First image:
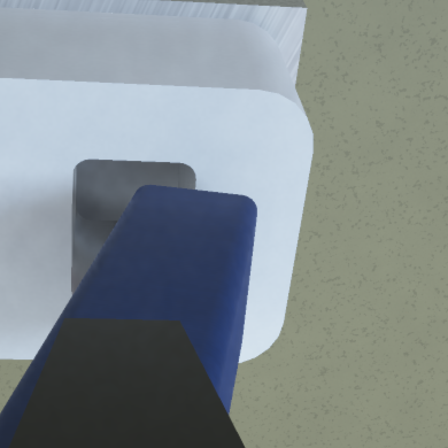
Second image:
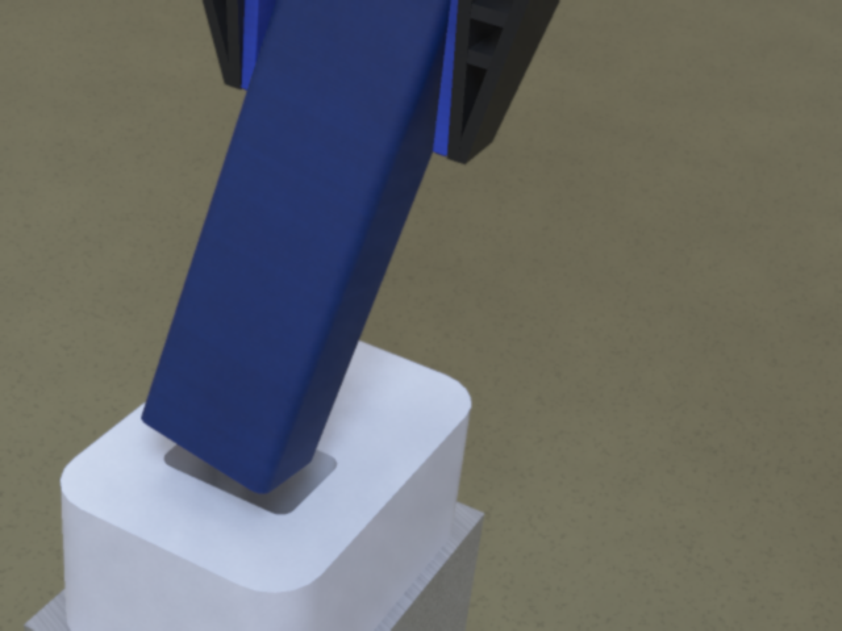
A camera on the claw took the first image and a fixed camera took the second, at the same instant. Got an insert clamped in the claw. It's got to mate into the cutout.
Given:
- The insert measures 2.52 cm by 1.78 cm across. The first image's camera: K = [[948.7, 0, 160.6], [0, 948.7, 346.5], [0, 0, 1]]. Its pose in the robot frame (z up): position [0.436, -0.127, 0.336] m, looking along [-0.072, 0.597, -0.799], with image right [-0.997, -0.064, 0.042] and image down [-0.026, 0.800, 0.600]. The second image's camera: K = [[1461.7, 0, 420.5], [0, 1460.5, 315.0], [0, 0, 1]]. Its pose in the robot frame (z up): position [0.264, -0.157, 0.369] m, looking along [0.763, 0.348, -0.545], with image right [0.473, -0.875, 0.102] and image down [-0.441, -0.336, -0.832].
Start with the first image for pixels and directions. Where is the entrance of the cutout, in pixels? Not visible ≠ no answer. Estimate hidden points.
[131, 237]
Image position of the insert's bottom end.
[189, 272]
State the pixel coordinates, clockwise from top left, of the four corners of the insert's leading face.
[134, 182], [259, 196], [240, 356], [125, 341]
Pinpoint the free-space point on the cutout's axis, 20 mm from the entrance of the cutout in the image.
[133, 310]
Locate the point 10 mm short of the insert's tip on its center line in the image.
[179, 299]
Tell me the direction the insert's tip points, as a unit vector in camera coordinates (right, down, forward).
[0.16, -0.44, 0.89]
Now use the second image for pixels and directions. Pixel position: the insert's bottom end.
[227, 438]
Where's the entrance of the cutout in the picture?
[251, 460]
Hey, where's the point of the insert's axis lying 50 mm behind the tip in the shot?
[324, 168]
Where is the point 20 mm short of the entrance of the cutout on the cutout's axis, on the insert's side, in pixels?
[255, 366]
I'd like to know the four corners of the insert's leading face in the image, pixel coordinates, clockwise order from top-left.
[134, 417], [196, 383], [317, 457], [262, 497]
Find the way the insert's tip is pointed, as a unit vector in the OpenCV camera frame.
[-0.34, 0.84, 0.43]
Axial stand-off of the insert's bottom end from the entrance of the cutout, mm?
10.5 mm
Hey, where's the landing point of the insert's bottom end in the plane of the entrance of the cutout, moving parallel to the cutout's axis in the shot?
[225, 487]
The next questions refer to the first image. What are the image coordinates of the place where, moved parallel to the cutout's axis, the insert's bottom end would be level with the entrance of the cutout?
[184, 236]
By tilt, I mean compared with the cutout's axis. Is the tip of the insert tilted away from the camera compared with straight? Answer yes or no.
yes
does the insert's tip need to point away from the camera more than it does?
no
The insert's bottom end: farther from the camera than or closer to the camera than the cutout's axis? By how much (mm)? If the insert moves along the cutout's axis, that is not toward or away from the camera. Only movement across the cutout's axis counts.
farther, 0.6 mm
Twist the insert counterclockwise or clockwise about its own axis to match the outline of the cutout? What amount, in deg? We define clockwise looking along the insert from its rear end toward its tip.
0°
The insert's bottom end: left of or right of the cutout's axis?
right
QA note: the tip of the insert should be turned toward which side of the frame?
Left
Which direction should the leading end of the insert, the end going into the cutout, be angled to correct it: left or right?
left
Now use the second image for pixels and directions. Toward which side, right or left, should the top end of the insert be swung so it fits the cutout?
left
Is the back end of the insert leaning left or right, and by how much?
Right, 15°
